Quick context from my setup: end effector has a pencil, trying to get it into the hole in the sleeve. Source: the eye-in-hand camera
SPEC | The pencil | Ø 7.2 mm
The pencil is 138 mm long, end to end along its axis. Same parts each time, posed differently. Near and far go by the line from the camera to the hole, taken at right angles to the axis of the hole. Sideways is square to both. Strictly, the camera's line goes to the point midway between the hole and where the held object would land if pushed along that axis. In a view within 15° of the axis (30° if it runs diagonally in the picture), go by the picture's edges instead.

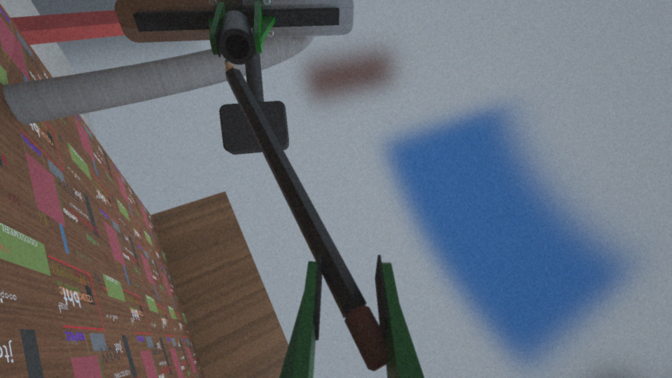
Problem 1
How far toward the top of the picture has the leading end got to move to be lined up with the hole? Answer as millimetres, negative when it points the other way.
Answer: 2.7

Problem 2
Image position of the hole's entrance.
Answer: (237, 47)

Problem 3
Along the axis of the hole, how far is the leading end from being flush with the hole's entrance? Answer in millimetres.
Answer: Hard to tell from nearly end-on: roughly 3 to 21 mm. A side view would settle it.

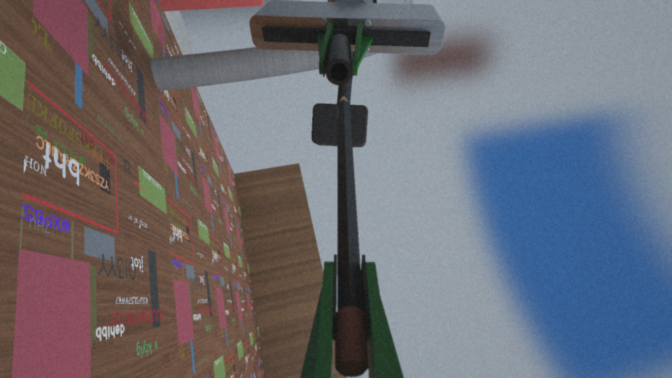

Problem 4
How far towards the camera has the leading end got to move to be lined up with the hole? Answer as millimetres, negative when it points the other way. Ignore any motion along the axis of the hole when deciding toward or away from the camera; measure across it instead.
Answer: 1.2

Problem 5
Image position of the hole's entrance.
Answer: (339, 72)

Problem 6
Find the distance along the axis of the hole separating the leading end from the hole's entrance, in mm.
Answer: 29.6

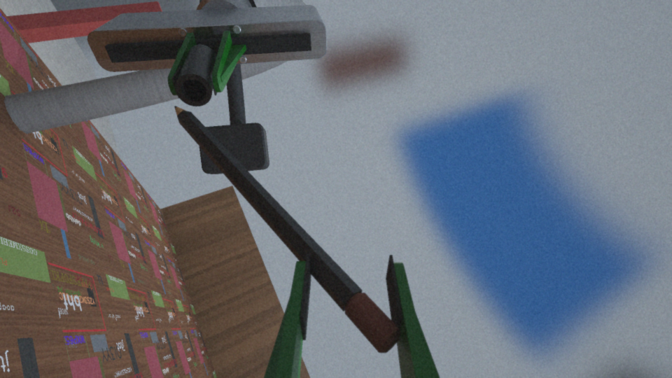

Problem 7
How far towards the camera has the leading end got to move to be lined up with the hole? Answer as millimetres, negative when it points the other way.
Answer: 6.5

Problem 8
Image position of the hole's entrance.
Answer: (193, 90)

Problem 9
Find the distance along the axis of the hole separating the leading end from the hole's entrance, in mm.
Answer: 10.2

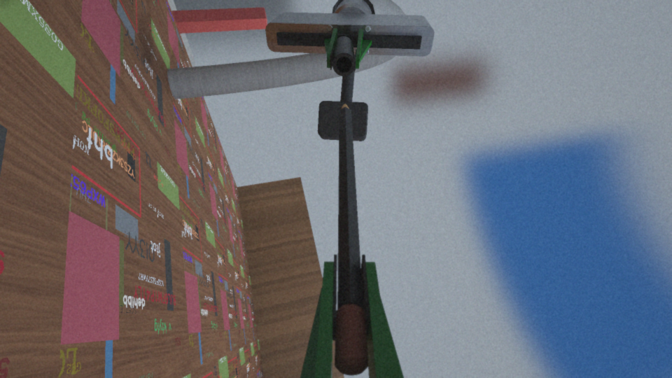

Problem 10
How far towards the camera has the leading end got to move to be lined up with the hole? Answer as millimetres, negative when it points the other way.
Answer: 0.0

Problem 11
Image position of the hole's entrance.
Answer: (343, 64)

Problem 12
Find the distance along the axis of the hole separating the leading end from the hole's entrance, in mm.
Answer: 69.1
